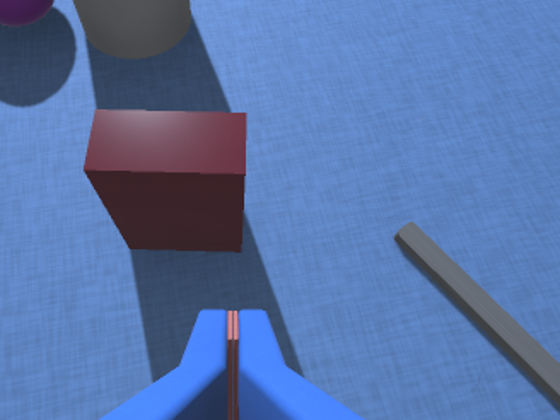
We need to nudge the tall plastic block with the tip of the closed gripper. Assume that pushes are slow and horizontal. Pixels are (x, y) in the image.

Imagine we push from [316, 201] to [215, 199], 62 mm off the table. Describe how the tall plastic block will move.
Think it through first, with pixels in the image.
In the image, it goes mostly left.
The center of mass is at [179, 191]. Projected to the push's height, it's at [174, 172].
The push's line passes below the center of mass.
Pushing left, below the center of mass, turns it clockwise.
Answer: It slides, and turns clockwise by about 15° (seen from above).
